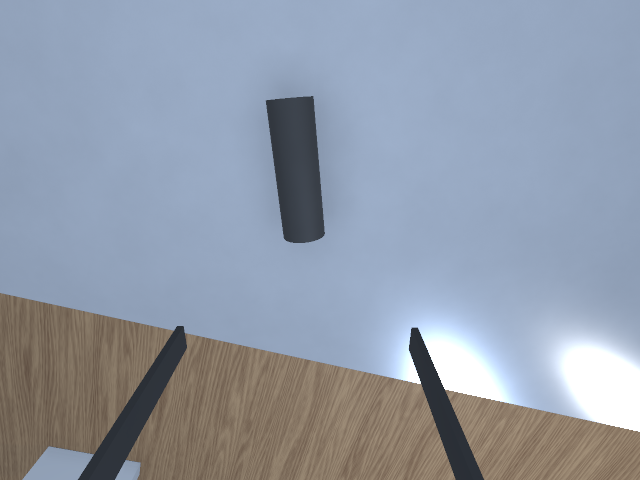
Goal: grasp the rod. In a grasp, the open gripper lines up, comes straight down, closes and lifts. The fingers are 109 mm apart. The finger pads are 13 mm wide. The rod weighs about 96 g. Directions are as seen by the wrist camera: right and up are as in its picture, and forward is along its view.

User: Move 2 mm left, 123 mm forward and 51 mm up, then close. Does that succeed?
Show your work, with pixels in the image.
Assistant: Open fingertips: [240, 235] and [368, 236]
Their height above the table: 21 mm
Way in: clear.
The fingers overlap it by 15 mm from their tips.
Width at the pads: 35 mm
Once gripped, the pads press on it about 15° from head-on.
Weight: about 96 g
Center of mass: [297, 171], 53 mm horizontally from the middle of where it's gripped
The pads can hold that.
Answer: Yes

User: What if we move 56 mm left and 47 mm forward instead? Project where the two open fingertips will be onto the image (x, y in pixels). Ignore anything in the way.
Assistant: [125, 314] and [299, 316]

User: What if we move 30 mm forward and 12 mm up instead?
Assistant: [206, 300] and [395, 302]

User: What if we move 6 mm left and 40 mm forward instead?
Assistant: [202, 317] and [382, 318]

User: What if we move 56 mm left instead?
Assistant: [69, 336] and [293, 338]
